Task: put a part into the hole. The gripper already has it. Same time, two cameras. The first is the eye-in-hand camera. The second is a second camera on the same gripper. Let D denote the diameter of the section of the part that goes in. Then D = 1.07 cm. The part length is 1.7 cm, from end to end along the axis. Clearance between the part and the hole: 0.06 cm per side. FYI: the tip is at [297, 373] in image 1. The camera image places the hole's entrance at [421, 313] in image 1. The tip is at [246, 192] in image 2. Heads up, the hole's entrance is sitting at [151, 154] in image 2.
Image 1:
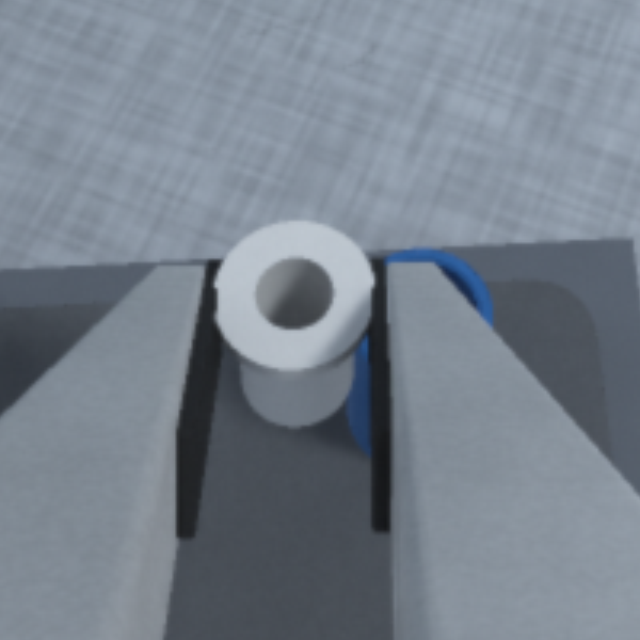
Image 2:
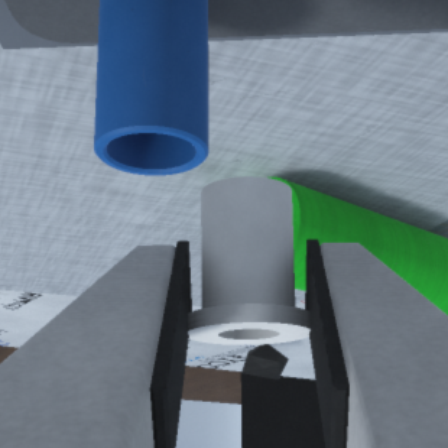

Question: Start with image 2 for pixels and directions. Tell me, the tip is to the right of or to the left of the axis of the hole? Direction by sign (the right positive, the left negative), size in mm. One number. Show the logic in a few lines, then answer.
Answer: Tip at [246, 192], hole at [151, 154]
Gap along the axis ≈ 9.8 mm
Pushed straight in, it lands at [245, 117]
Its miss has a component of 93.5 px to the right
Scale that way ≈ 7.91 px/mm
Offset = 93.5 / 7.91 = 11.8 mm
Answer: 11.8

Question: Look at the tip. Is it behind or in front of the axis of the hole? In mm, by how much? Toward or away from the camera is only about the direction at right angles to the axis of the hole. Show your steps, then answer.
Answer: Image 2: tip at [246, 192], hole at [151, 154]
Image 1: tip at [297, 373], hole at [421, 313]
Let g be the gap along the axis, d the offset away from image 2's camera, and s the offset to the right in image 2
s ≈ 11.8 mm
In image 2 it looks 4.1 mm out along the axis: 0.91 g + 0.42 d - 0.02 s = 4.1
In image 1 it looks -6.6 mm out along the axis: 0.4 g + 0.92 d - 0.04 s = -6.6
Solving: g = 9.8 mm, d = -10.9 mm
Answer: 10.9 mm in front

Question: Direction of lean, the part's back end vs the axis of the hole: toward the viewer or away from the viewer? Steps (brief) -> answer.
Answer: If it were straight, the part would be seen about 68° from end-on
It's seen about 70° from end-on
Its back end leans 70 - 68 = 2° away from the viewer, so its tip points toward the viewer
Answer: Away

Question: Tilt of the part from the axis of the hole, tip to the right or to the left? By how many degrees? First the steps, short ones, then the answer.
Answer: Tip at [246, 192]
10 mm back along its center line: [247, 275]
If it were straight, that would be at [247, 274]
The difference has a component of 0.6 px to the right
At about 8.7 px/mm, that's 0.6 / 8.7 = 0.1 mm
Its back end leans asin(0.1 / 10) = 1° that way, so its tip points to the left
Answer: 1° left

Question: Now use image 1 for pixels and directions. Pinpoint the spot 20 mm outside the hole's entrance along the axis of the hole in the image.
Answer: [430, 227]

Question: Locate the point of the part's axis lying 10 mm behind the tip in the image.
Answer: [295, 327]

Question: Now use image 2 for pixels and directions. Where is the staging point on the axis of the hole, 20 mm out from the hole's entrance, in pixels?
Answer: [148, 300]

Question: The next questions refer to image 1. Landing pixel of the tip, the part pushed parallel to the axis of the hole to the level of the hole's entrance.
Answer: [298, 410]

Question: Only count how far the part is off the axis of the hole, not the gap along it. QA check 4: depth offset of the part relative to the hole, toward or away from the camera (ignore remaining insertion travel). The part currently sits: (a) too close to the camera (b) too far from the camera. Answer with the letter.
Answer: a
